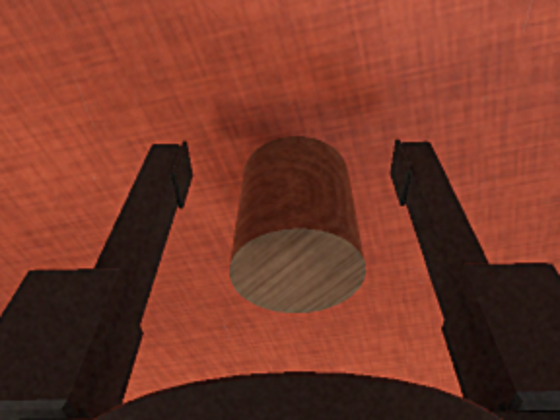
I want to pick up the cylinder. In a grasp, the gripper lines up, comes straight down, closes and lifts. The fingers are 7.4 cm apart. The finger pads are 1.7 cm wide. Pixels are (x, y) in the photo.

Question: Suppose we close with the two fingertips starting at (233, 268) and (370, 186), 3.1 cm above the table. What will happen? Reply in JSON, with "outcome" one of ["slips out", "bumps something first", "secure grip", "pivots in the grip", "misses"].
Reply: {"outcome": "secure grip"}
